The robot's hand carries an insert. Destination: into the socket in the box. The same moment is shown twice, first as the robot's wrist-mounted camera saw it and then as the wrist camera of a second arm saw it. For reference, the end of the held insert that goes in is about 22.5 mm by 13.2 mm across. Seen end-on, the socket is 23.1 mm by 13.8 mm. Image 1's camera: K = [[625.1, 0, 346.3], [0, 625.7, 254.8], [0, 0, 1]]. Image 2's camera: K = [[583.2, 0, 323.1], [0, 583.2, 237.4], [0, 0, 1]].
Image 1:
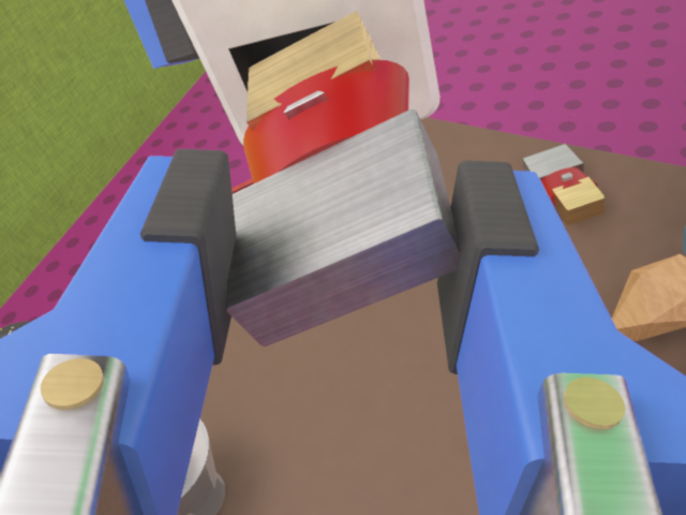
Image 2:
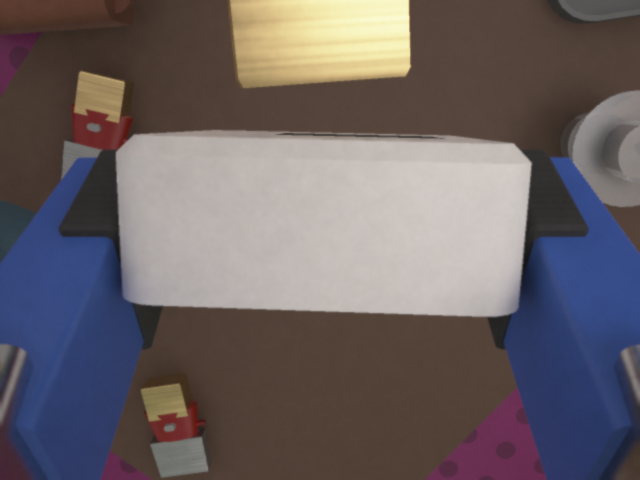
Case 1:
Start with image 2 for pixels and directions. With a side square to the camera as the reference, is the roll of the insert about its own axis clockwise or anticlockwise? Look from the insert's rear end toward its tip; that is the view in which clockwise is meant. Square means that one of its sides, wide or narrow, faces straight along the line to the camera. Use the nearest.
Anticlockwise
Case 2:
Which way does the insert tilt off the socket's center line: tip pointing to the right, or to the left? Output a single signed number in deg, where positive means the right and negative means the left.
+5
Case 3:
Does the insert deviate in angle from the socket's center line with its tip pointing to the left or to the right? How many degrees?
Right, 5 degrees
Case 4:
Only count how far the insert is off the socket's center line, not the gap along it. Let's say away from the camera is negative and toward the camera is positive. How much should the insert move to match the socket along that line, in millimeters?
-2.5 mm
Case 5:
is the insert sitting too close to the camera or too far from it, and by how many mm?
too close to the camera, 2.5 mm
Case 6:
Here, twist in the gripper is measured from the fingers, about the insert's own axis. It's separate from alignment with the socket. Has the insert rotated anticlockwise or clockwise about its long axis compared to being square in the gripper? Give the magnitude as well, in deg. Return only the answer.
Anticlockwise, 29 degrees
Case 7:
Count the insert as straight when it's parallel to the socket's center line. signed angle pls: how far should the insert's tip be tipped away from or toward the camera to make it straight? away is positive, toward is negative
-4°
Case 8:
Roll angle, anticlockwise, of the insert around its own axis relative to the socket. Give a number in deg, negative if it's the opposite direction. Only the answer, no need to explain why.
+12
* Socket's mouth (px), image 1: x=294, y=65
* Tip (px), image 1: x=318, y=67
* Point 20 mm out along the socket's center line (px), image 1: x=290, y=125
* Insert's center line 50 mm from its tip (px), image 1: x=339, y=242
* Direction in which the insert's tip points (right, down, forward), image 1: [-0.09, -0.68, 0.73]
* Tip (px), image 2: x=318, y=82
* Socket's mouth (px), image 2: x=358, y=135
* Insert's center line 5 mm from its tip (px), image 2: x=316, y=44
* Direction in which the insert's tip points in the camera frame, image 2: [0.07, 0.96, 0.26]
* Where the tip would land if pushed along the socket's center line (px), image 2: x=317, y=135
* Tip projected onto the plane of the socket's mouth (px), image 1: x=319, y=47
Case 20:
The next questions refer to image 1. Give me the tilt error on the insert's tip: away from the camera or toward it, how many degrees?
Away from the camera, 6°
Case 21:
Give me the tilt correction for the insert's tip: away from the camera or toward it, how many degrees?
Toward the camera, 6°
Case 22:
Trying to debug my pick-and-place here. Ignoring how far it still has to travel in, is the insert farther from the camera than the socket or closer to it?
Closer
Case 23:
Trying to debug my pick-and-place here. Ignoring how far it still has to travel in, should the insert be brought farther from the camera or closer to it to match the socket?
Farther
